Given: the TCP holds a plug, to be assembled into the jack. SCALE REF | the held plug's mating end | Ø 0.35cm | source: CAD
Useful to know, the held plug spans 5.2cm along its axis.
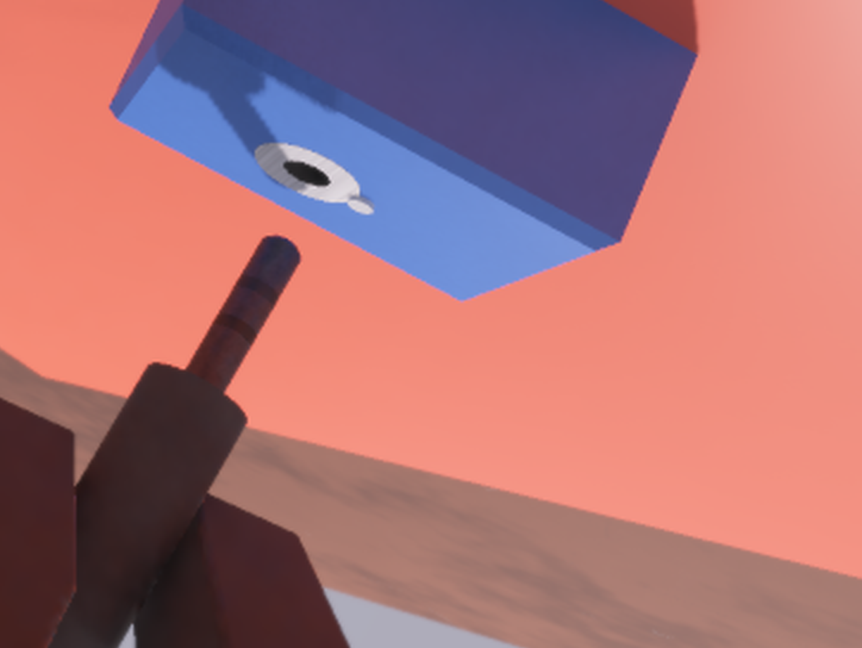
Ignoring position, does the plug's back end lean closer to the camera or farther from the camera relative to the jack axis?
Closer
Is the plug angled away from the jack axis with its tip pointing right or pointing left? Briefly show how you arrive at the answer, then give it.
Tip at (284, 244)
30 mm back along its center line: (90, 577)
If it were straight, that would be at (124, 598)
The difference has a component of 40.0 px left
At about 13.6 px/mm, that's 40.0 / 13.6 = 2.9 mm
Its back end leans asin(2.9 / 30) = 6° that way, so its tip points right
Final answer: Right
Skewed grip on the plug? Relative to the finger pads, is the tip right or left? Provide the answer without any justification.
Right
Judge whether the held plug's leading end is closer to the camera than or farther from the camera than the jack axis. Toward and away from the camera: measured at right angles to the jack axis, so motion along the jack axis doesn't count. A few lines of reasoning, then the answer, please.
Tip at (284, 244), jack at (307, 173)
Gap along the axis ≈ 3.5 mm
Pushed straight in, it lands at (302, 204)
Its miss has a component of 31.0 px farther from the camera
Scale that way ≈ 4.88 px/mm
Offset = 31.0 / 4.88 = 6.4 mm
Final answer: Farther
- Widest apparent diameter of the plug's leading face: 32 px
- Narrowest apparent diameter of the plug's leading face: 13 px
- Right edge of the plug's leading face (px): (298, 252)
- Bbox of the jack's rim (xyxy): [283, 159, 330, 186]
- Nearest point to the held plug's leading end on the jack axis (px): (288, 214)
